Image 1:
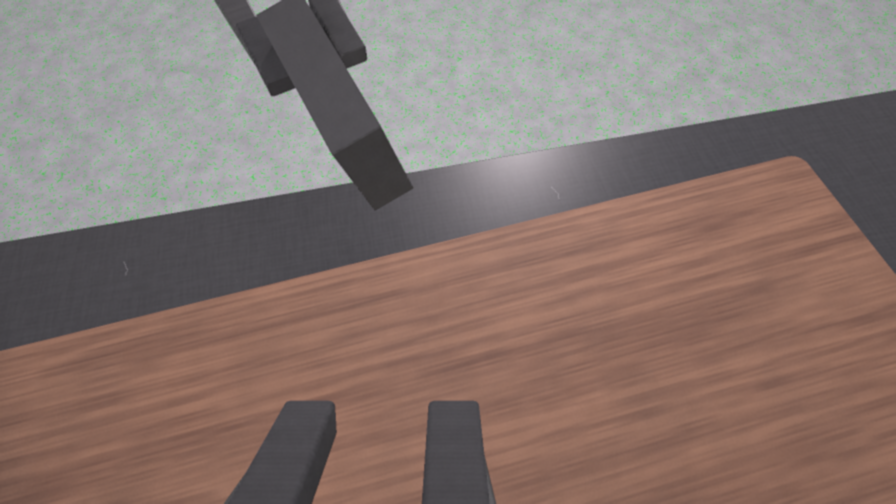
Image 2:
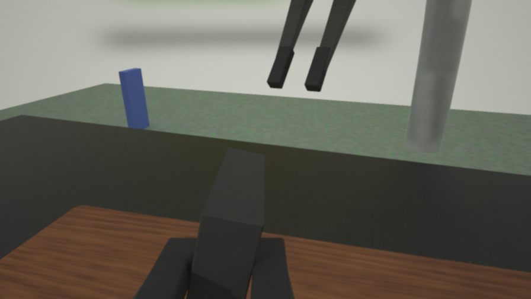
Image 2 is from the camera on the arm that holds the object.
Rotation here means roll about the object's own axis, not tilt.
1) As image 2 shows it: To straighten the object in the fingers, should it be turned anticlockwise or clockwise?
anticlockwise
